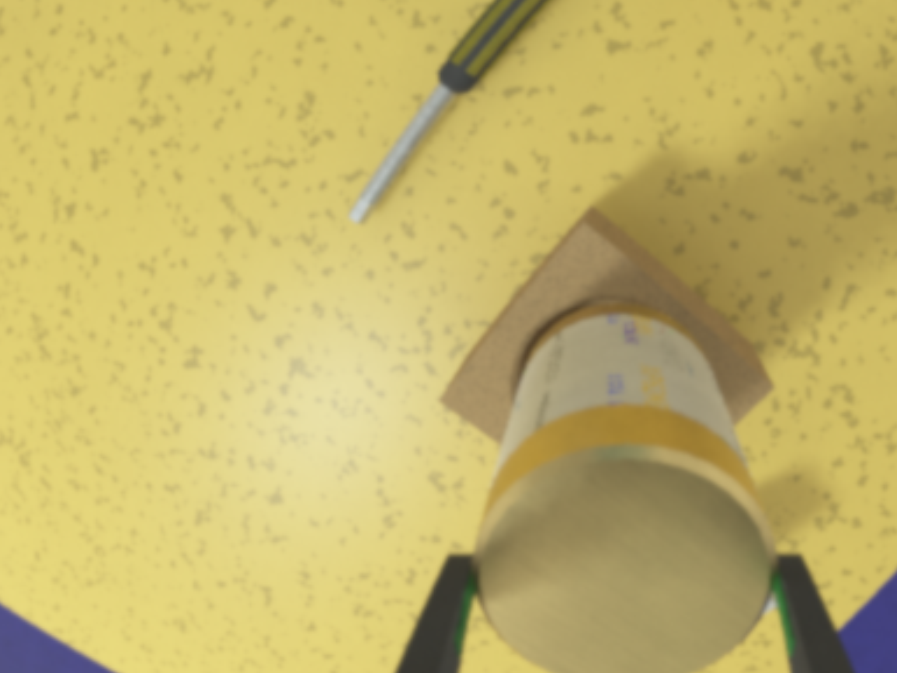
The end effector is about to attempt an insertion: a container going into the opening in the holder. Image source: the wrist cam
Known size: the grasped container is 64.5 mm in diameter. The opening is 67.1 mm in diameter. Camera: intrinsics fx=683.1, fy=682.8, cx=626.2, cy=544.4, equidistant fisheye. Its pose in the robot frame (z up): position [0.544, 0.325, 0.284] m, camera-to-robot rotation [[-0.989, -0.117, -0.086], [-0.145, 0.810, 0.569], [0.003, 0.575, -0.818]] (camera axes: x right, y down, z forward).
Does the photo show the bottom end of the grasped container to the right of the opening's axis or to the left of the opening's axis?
right
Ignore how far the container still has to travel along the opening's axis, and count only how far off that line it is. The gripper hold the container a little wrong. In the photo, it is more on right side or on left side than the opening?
Right side
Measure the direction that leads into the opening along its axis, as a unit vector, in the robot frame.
[0.00, 0.00, -1.00]
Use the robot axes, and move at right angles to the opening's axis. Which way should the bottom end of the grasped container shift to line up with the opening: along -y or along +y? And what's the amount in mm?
6 mm +y
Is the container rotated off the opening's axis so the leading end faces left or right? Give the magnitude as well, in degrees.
1 deg left
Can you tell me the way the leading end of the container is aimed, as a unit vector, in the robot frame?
[0.02, 0.00, -1.00]
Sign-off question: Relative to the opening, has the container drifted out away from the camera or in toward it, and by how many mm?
In toward the camera, 6 mm
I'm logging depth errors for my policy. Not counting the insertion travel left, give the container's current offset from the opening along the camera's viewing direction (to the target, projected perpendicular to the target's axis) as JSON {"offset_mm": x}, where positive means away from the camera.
{"offset_mm": -6}
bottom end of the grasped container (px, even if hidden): (617, 393)
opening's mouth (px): (607, 390)
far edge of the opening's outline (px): (604, 470)
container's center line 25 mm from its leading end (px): (618, 424)
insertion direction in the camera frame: [0.00, -0.58, 0.82]
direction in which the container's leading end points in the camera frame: [-0.03, -0.57, 0.82]
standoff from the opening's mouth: 16 mm
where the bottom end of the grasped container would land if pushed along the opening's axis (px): (618, 376)
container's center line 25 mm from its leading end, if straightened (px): (617, 424)
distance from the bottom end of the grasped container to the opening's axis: 7 mm
